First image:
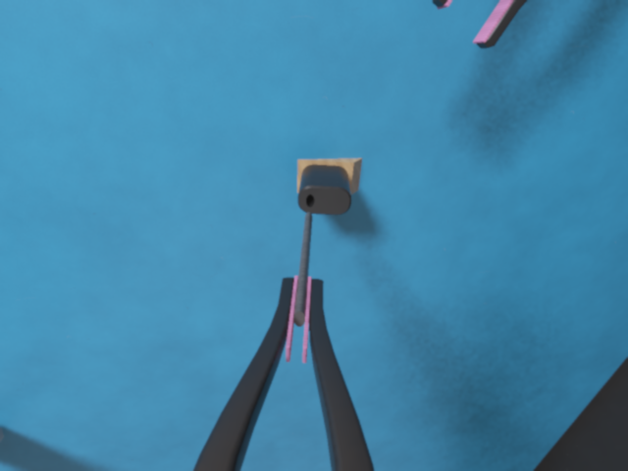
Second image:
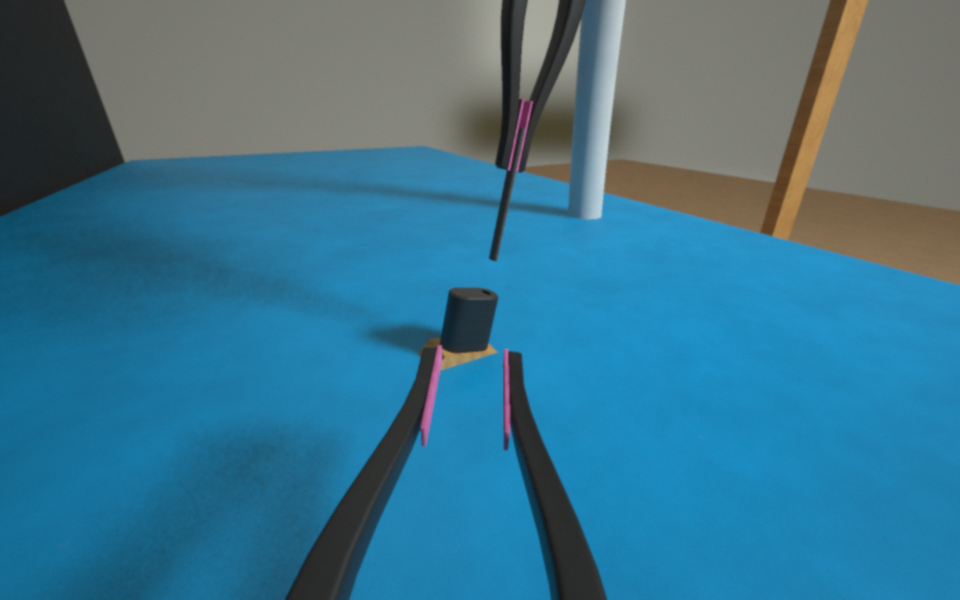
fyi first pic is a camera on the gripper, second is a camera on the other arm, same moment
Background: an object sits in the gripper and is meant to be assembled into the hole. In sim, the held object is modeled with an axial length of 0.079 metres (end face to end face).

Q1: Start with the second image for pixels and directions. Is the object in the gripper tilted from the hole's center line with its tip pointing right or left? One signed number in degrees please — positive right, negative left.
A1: 0
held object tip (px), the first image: (308, 218)
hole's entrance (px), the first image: (310, 200)
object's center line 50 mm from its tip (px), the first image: (303, 272)
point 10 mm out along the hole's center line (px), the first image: (309, 208)
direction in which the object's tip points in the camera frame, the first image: [0.03, -0.52, 0.85]
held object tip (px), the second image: (492, 259)
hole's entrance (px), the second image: (486, 292)
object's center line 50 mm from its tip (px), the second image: (509, 179)
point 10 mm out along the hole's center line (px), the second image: (489, 278)
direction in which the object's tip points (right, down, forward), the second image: [-0.19, 0.92, 0.33]
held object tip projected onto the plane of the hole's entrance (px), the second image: (486, 292)
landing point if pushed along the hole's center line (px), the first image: (310, 200)
